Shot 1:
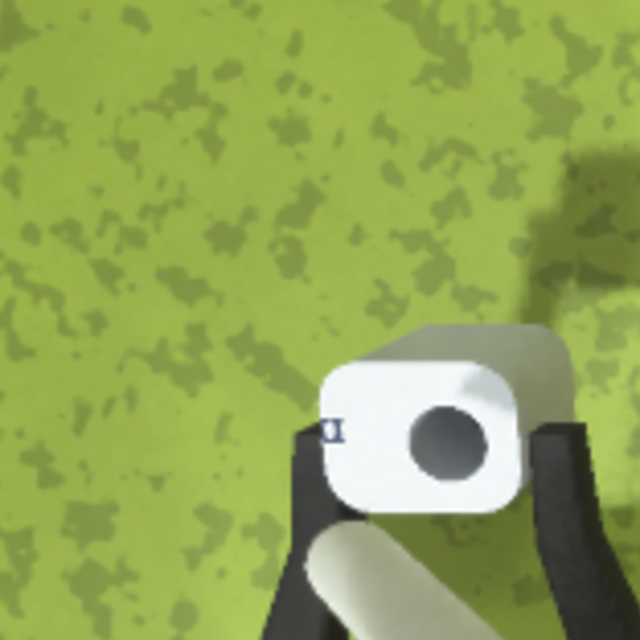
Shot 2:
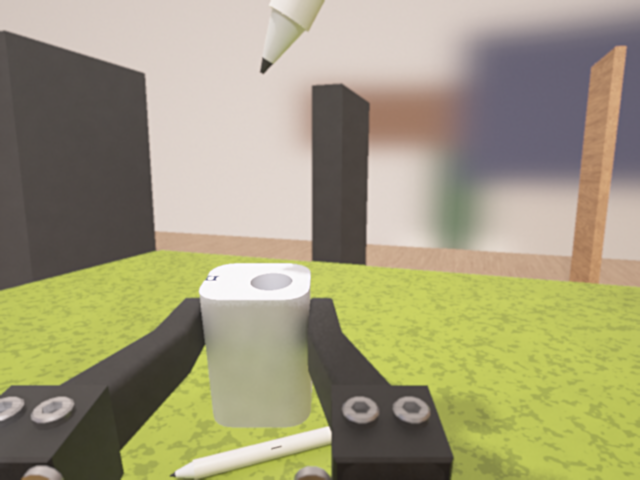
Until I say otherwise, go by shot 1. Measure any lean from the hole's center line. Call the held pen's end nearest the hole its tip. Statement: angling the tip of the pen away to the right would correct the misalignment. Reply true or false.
true
